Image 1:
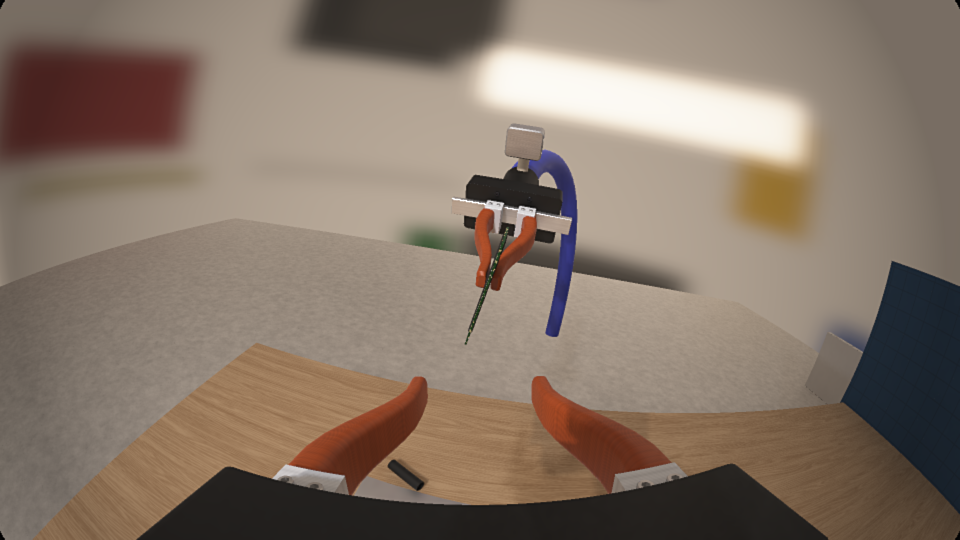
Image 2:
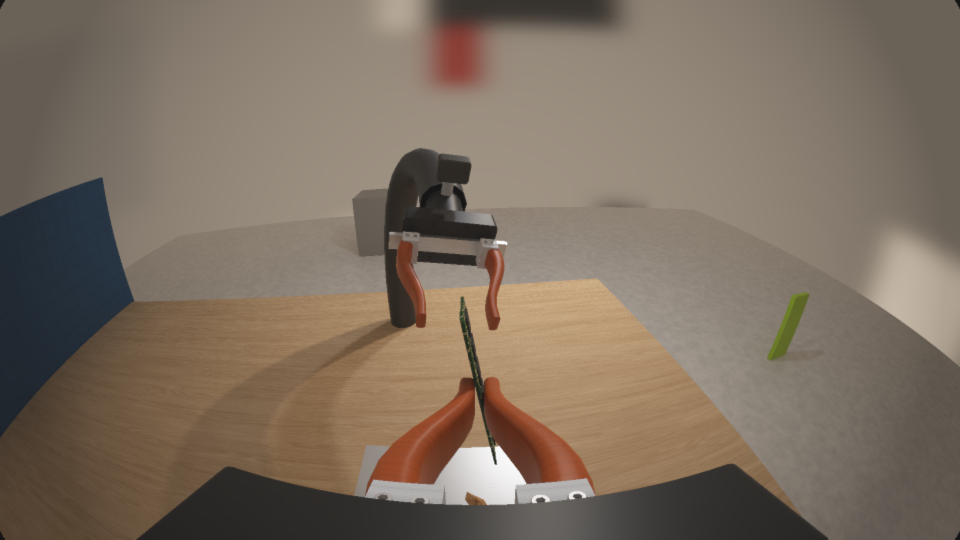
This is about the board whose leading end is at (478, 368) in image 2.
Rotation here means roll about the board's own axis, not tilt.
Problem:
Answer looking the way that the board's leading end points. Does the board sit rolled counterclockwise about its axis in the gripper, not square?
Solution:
Yes
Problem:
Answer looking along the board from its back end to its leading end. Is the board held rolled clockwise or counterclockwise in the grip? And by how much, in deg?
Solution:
Counterclockwise, 11°
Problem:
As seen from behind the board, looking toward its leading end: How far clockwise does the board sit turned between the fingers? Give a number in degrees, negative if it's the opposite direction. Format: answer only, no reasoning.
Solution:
-11
